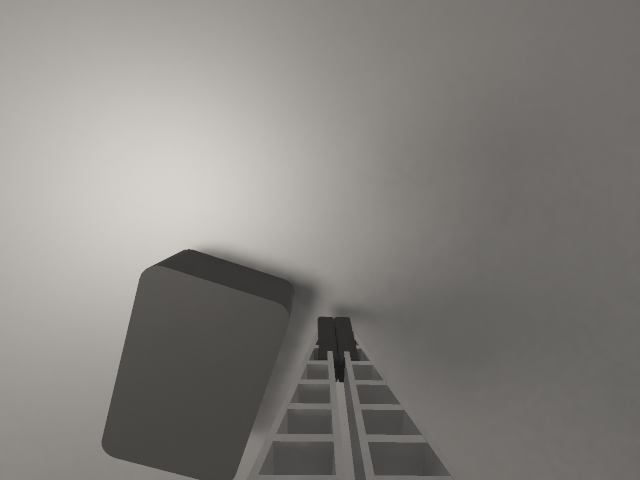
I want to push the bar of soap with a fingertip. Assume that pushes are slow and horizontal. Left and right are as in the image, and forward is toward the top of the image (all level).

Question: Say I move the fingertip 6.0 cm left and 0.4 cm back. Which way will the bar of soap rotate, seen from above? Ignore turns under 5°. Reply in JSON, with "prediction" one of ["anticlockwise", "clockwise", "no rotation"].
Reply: {"prediction": "anticlockwise"}

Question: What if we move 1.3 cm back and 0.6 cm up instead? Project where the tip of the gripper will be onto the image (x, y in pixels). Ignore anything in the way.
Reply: (334, 361)

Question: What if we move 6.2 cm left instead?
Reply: (192, 327)

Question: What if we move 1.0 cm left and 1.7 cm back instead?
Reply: (311, 359)
